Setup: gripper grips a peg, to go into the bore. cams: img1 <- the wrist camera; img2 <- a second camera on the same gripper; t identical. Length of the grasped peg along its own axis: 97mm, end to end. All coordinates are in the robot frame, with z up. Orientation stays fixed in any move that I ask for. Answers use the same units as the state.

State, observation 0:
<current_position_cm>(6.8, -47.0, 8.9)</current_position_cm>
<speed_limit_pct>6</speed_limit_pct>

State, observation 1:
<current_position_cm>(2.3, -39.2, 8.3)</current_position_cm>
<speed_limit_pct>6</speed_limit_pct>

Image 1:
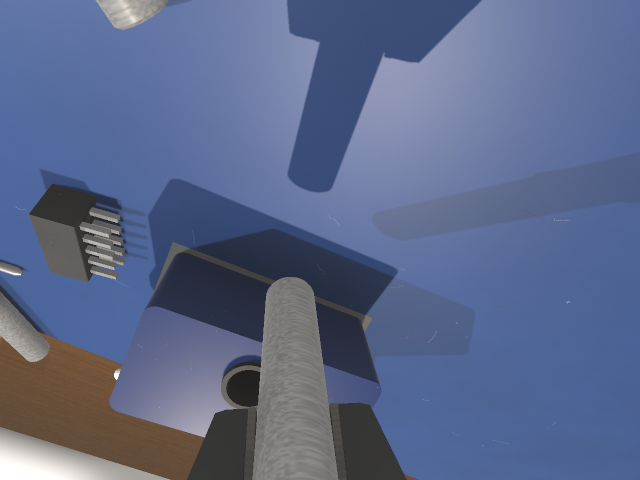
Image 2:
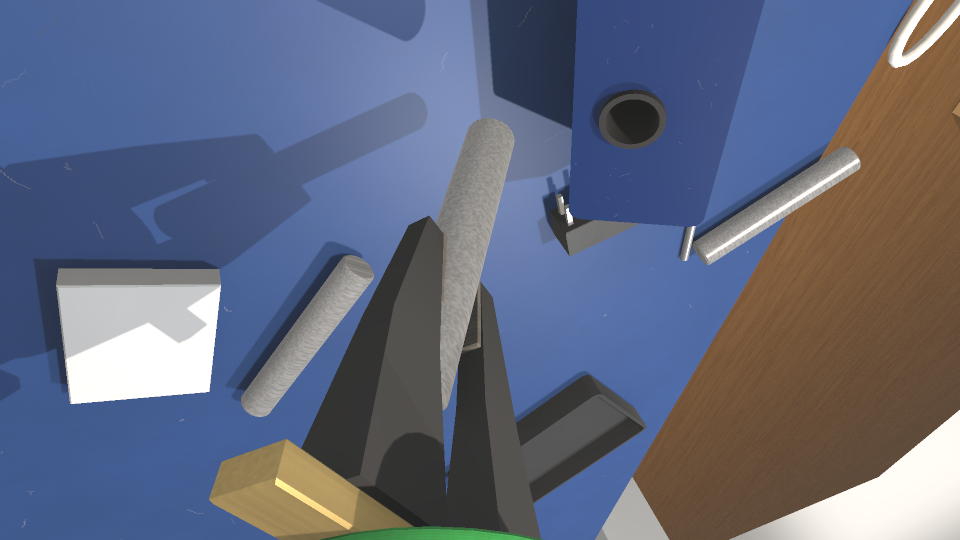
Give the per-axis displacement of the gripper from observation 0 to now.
(-4.5, 7.8, -0.6)
